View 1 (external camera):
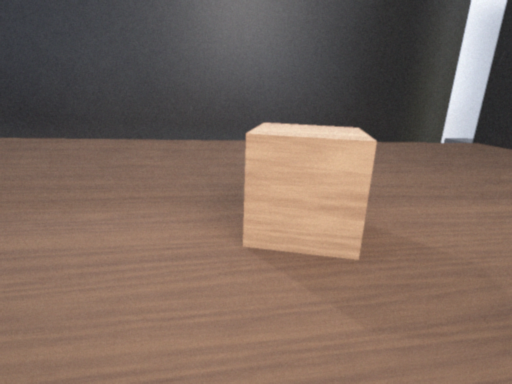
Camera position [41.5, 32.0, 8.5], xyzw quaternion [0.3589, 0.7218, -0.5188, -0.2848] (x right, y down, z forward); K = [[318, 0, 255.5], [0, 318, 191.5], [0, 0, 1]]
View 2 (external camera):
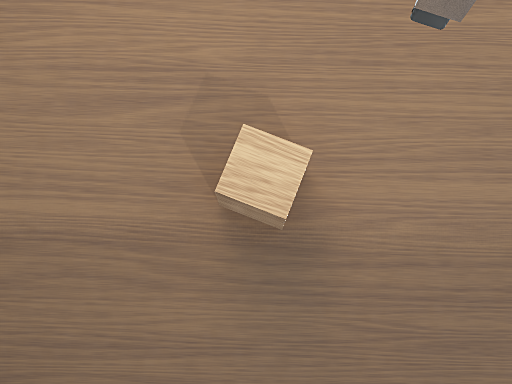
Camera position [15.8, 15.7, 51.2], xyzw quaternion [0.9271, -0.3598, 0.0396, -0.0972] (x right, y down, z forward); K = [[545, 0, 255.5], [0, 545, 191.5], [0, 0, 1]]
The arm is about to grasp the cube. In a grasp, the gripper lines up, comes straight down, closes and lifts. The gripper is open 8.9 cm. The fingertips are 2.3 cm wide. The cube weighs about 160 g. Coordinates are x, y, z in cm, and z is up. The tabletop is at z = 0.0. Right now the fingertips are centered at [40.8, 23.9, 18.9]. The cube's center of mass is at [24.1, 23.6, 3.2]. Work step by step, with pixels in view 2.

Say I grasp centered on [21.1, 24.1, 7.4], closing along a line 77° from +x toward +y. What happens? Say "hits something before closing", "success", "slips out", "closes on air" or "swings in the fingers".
Open fingertips: [207, 141] and [260, 233]
Their height above the table: 7.4 cm
Way in: clear.
Between the pads: nothing. They close 0.9 cm short of it.
Answer: closes on air
